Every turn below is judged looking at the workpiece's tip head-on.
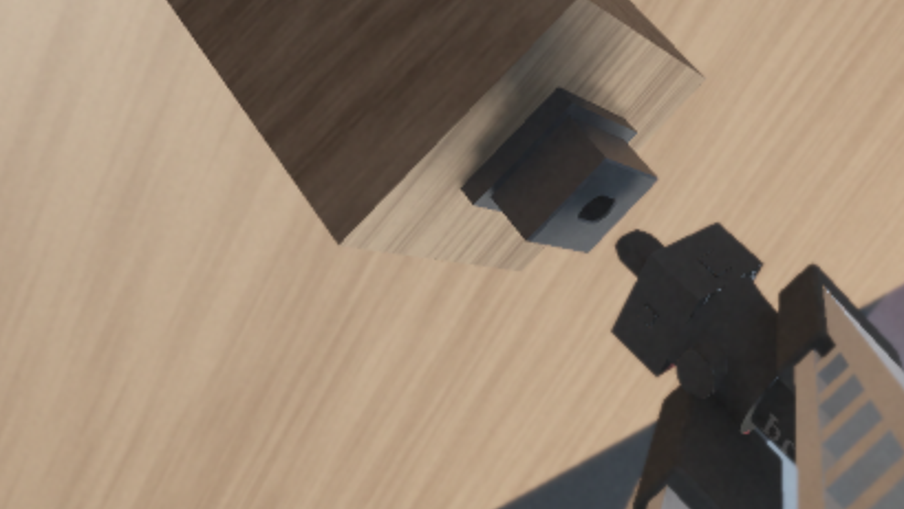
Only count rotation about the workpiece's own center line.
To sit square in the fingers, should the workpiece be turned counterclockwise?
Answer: Yes
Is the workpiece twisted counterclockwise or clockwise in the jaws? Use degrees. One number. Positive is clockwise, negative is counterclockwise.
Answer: 28
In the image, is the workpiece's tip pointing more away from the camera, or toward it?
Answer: Away
